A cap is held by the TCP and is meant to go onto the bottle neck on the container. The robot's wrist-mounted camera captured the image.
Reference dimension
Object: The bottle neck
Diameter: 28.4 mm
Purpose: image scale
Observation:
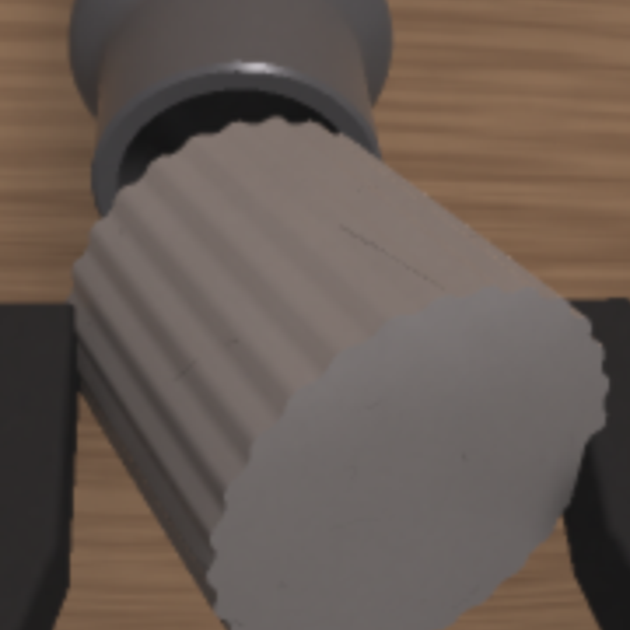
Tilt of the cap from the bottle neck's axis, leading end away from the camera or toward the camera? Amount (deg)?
Away, 12°
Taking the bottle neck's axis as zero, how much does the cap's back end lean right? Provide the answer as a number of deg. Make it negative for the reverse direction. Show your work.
Leading end at (242, 294)
20 mm back along its center line: (358, 423)
If it were straight, that would be at (249, 481)
The difference has a component of 110.5 px right
At about 13.34 px/mm, that's 110.5 / 13.34 = 8.3 mm
Its back end leans asin(8.3 / 20) = 25° that way, so its leading end points left
Answer: 25
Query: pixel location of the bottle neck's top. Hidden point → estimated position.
(237, 188)
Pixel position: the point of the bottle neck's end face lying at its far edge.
(242, 288)
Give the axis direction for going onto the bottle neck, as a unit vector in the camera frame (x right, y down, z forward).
[0.01, -0.65, 0.76]
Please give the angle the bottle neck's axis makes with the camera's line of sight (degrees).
40°
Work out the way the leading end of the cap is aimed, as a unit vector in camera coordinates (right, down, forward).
[-0.39, -0.42, 0.82]
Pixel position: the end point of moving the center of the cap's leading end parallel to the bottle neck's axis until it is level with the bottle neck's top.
(237, 189)
